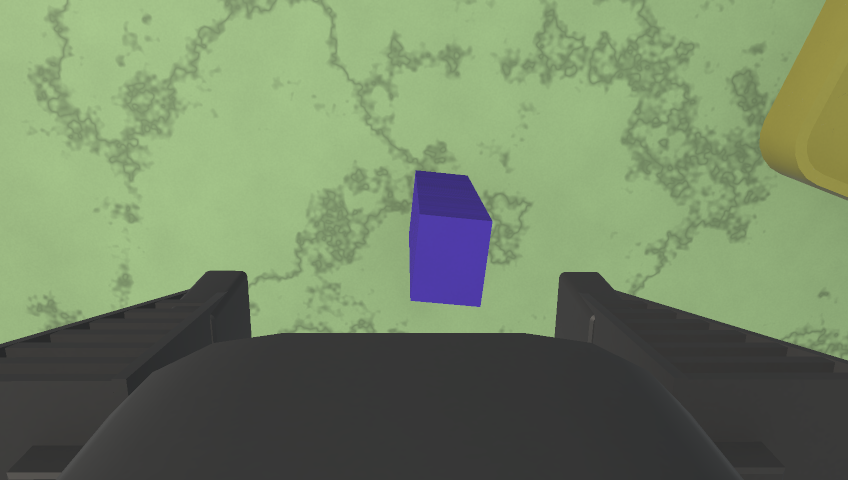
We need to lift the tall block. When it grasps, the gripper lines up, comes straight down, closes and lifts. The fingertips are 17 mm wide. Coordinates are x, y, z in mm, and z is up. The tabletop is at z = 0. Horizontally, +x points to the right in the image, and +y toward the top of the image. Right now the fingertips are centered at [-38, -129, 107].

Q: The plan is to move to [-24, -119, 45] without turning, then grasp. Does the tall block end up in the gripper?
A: Yes.

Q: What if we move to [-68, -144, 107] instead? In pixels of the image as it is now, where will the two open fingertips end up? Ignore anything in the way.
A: [111, 382] and [410, 381]

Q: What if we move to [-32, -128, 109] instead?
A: [274, 313] and [584, 314]

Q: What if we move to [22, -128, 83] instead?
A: [519, 272] and [773, 273]
